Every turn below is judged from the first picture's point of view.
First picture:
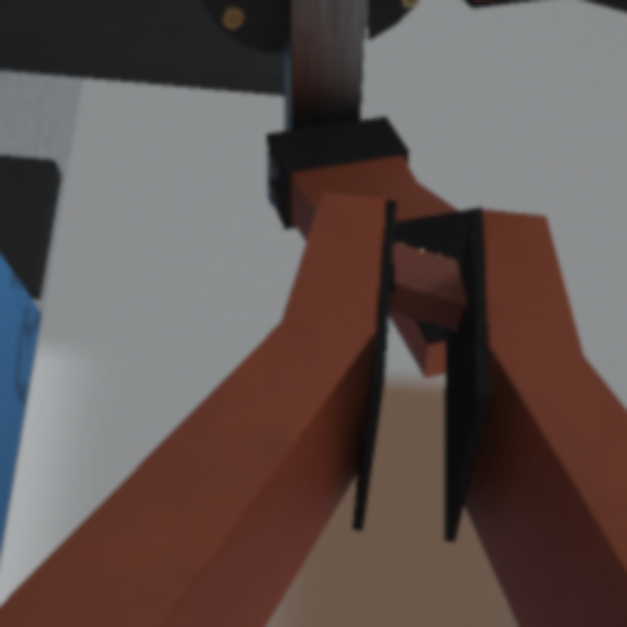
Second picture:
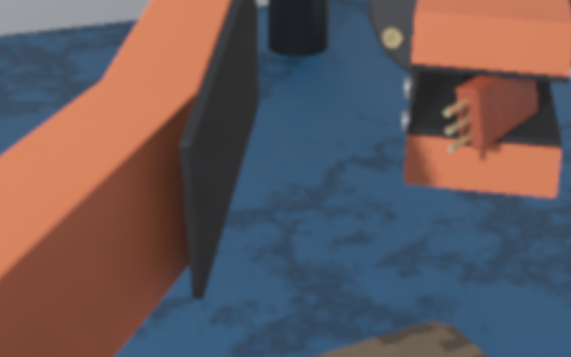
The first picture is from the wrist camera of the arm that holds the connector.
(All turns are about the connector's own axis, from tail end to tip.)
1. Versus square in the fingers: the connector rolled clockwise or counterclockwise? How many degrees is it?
Clockwise, 10 degrees

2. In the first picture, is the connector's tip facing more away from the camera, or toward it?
Away
